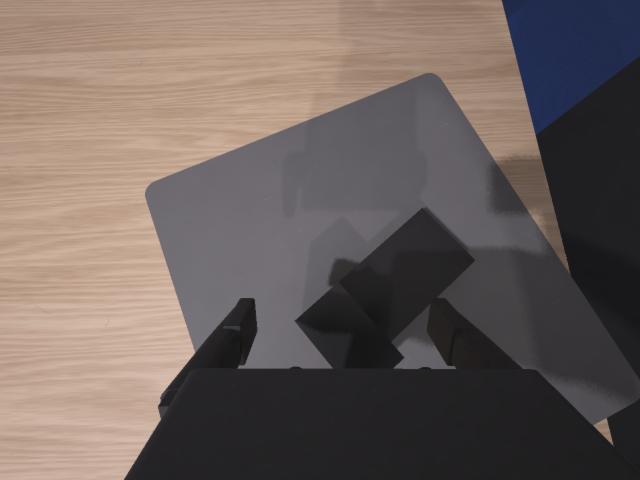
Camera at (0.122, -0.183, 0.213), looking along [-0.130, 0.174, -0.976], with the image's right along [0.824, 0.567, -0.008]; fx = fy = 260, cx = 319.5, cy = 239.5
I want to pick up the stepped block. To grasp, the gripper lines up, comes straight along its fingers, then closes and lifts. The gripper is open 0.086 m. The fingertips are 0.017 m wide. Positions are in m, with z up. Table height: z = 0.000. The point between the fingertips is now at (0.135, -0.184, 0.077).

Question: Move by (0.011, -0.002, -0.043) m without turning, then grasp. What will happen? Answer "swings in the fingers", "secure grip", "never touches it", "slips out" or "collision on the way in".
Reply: secure grip

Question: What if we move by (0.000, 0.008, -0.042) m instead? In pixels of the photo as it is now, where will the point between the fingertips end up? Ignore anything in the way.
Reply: (344, 300)

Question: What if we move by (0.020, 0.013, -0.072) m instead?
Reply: (366, 310)
